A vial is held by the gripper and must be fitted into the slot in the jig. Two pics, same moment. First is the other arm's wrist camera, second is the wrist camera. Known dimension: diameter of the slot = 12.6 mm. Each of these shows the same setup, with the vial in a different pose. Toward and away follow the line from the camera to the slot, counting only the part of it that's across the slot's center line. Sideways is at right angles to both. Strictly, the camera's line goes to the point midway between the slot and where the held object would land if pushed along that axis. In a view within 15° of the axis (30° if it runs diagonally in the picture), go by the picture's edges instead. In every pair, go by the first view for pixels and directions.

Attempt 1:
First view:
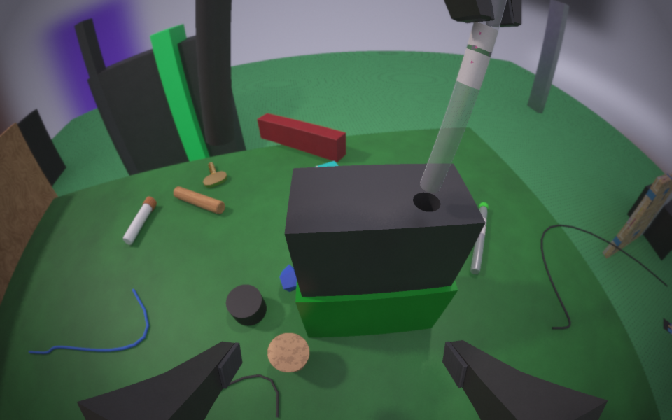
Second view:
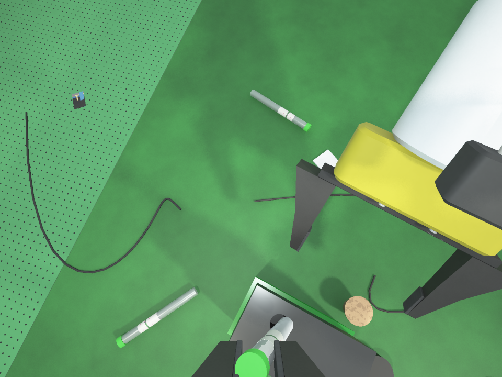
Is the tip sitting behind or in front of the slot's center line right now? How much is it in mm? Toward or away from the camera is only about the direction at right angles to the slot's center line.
3.9 mm in front
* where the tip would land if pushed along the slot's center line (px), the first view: [424, 207]
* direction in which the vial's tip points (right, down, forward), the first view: [-0.17, 0.77, 0.62]

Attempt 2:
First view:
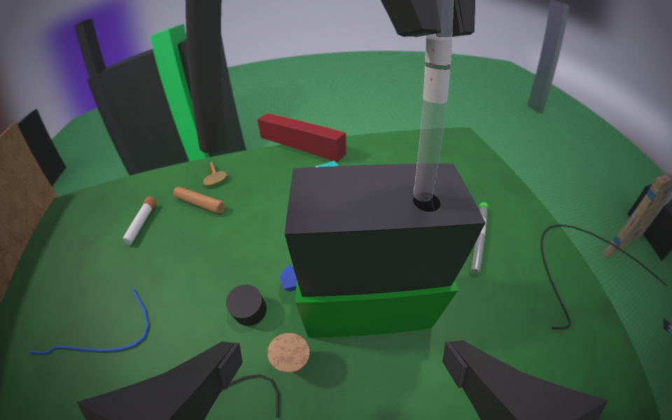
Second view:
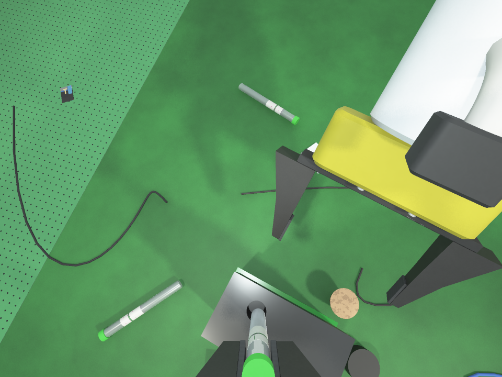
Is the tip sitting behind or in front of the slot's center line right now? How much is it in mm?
0.5 mm behind
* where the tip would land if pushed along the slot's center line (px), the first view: [421, 199]
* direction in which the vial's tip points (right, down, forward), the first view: [0.07, 0.75, 0.65]

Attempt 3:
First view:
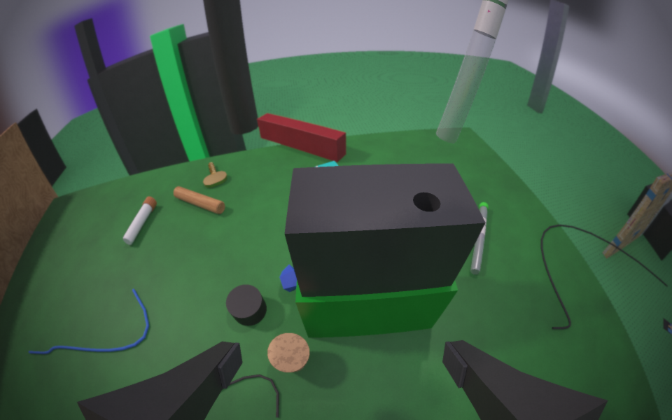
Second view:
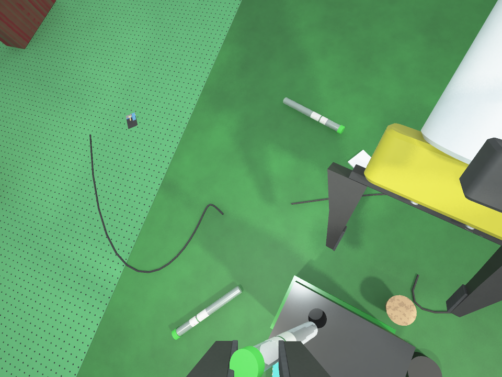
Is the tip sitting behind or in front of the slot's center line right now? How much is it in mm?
5.8 mm behind
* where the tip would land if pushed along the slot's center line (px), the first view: [432, 194]
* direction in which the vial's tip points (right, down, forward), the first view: [-0.21, 0.77, 0.61]

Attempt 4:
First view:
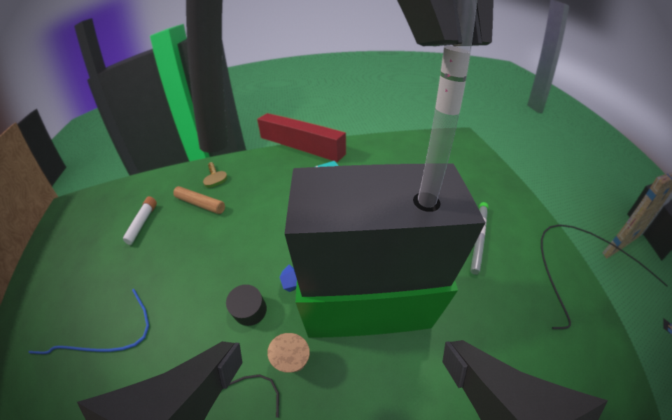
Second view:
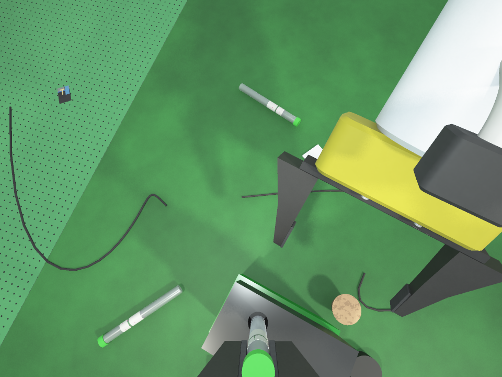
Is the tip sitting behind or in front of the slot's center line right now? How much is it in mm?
0.0 mm
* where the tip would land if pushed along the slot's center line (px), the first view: [426, 201]
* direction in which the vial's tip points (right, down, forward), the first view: [0.03, 0.71, 0.70]
